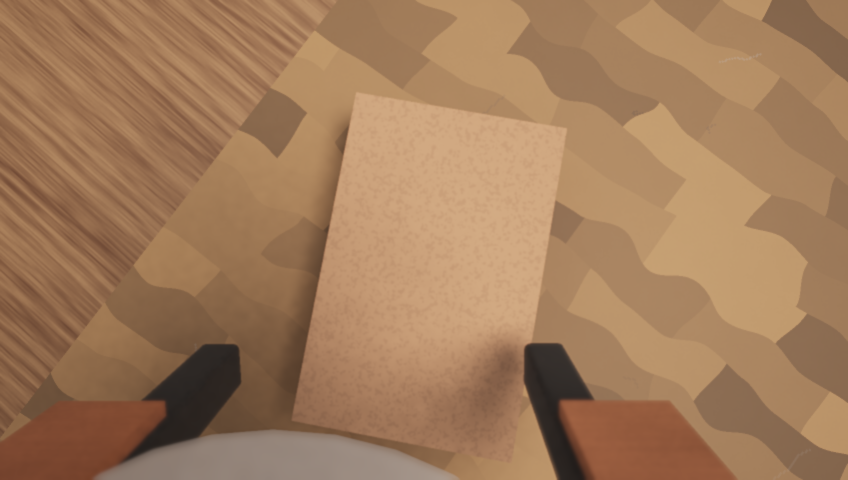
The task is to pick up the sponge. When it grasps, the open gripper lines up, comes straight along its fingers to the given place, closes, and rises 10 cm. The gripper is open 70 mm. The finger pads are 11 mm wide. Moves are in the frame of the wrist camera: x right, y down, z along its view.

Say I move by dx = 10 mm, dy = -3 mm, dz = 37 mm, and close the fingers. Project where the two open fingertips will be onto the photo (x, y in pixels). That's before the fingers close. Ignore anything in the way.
(307, 328) and (535, 327)

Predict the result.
It's held firmly, and lifts cleanly.
